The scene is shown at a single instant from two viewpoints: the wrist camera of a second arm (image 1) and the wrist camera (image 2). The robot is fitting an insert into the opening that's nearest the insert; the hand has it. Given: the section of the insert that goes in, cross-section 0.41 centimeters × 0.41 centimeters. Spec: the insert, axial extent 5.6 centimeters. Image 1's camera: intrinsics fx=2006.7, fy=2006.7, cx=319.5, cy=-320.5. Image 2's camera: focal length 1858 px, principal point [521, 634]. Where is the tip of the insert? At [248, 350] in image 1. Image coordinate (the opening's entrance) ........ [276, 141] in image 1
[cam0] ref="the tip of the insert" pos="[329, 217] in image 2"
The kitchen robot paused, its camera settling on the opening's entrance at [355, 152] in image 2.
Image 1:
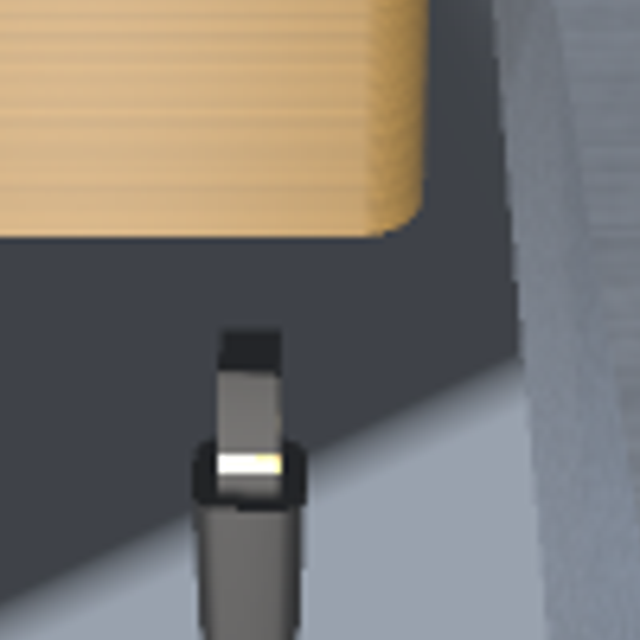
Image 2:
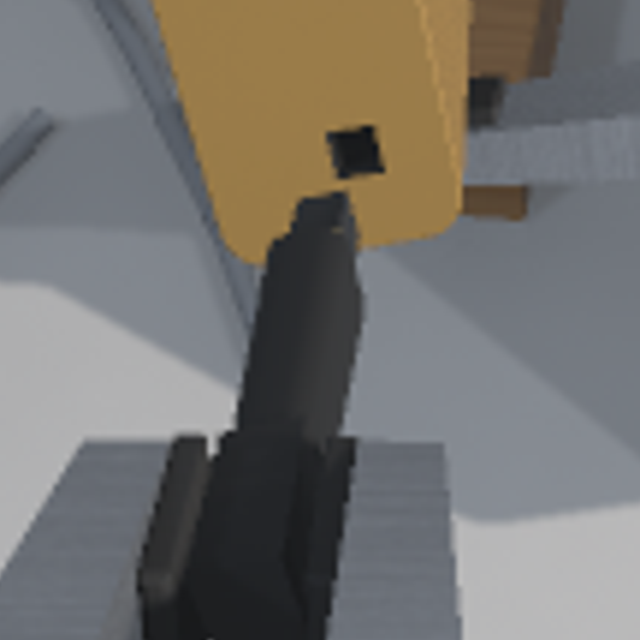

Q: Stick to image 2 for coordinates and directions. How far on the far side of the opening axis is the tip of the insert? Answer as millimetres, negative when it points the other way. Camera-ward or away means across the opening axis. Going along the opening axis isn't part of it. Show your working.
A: Image 2: leading end at [329, 217], opening at [355, 152]
Image 1: leading end at [248, 350], opening at [276, 141]
Let g be the gap along the axis, d the offset away from image 2's camera, and s the offset to the right in image 2
s ≈ -1.2 mm
In image 2 it looks 5.3 mm out along the axis: 0.37 g + 0.93 d + 0.01 s = 5.3
In image 1 it looks 13.9 mm out along the axis: 0.75 g - 0.24 d + 0.61 s = 13.9
Solving: g = 18.9 mm, d = -1.8 mm
Answer: -1.8
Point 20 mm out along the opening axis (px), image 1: [279, 366]
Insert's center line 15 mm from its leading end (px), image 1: [249, 500]
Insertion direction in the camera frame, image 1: [0.00, -0.88, -0.48]
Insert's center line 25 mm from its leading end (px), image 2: [301, 359]
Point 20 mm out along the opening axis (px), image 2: [339, 245]
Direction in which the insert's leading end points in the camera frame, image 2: [-0.01, -0.57, 0.82]
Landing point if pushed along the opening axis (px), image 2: [345, 131]
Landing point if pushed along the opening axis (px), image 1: [243, 136]
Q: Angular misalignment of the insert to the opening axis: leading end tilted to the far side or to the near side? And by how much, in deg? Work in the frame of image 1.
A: 0°
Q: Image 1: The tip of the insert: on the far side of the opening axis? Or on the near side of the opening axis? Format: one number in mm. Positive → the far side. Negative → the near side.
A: 0.5
